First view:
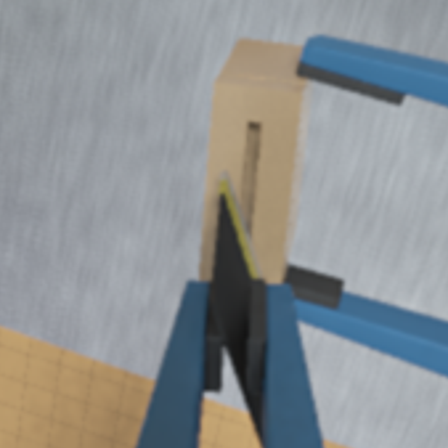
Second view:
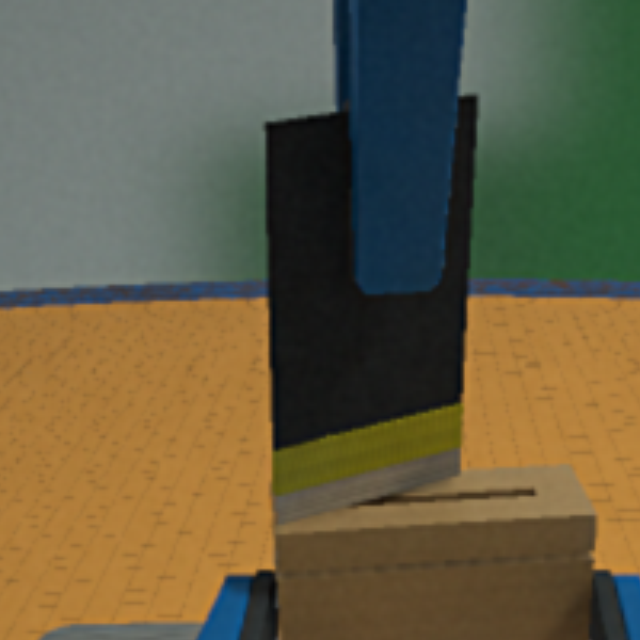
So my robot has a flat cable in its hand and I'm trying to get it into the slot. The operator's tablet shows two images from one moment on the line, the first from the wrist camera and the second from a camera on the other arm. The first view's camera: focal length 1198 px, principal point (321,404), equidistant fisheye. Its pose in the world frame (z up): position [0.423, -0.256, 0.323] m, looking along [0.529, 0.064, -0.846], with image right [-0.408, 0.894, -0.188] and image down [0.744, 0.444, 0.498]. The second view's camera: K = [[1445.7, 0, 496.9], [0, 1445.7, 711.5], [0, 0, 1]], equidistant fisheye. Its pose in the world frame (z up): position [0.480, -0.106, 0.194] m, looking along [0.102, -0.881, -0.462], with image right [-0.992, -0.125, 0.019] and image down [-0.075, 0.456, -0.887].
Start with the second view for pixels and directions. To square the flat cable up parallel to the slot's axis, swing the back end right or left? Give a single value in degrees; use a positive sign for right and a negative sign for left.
-1.4
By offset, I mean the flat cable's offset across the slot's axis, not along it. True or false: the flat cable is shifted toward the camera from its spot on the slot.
True
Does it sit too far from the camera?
No.
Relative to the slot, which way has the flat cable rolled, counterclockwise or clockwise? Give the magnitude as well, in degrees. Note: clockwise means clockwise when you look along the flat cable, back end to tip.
counterclockwise, 21.7°
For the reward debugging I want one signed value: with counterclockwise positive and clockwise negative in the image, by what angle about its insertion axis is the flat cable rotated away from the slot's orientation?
21.7°
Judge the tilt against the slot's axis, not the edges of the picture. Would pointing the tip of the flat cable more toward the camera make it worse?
No
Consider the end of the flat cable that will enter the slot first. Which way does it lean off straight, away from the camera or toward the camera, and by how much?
Away from the camera, 6.6°
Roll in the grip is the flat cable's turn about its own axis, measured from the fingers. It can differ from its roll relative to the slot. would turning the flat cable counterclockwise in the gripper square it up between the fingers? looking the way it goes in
no
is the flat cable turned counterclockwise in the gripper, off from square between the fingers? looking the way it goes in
yes
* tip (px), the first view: (245,234)
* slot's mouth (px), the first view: (247,193)
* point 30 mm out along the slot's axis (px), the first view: (220,269)
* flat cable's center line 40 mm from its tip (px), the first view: (240,348)
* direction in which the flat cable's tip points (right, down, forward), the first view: [-0.04, -0.53, 0.85]
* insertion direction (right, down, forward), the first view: [0.08, -0.53, 0.84]
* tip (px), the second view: (369,497)
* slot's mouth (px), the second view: (429,496)
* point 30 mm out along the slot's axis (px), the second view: (431,259)
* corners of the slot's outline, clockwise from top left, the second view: (323,499), (531,487), (535,494), (324,507)
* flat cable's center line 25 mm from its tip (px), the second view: (371,308)
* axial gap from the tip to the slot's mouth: 0.6 mm
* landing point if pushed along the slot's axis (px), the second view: (369,501)
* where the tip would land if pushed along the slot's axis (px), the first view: (245,233)
